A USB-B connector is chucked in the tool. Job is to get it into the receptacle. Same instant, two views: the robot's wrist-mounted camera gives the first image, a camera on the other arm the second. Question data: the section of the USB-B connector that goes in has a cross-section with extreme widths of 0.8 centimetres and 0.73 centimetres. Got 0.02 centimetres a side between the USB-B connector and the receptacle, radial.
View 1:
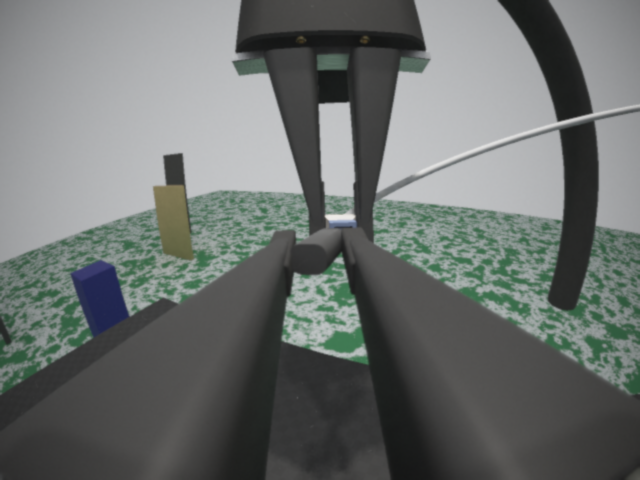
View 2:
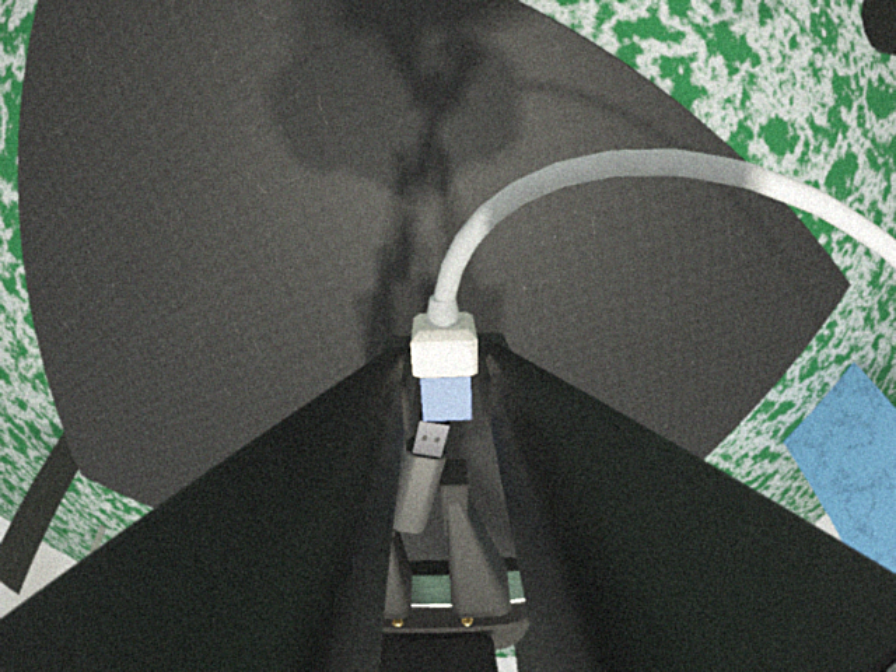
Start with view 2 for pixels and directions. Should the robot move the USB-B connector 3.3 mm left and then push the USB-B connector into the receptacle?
No. That move goes the wrong way. Swing the USB-B connector's tail end 14° right, pivoting on its tip. Shift the USB-B connector 3.3 mm right. Then slide it straight in.
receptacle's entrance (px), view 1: [343, 234]
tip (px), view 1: [336, 236]
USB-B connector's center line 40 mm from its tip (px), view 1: [313, 254]
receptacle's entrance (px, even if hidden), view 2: [446, 407]
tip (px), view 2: [434, 414]
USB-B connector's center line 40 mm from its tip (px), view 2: [411, 508]
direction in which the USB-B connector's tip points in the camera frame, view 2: [0.21, -0.88, -0.41]
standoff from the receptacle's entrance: 2.4 mm
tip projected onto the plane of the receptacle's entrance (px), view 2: [434, 407]
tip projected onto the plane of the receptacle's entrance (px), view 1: [336, 235]
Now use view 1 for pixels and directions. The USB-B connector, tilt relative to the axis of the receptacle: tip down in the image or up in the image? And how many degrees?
0°
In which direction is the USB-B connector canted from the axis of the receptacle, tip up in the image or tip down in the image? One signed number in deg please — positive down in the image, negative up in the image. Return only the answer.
0
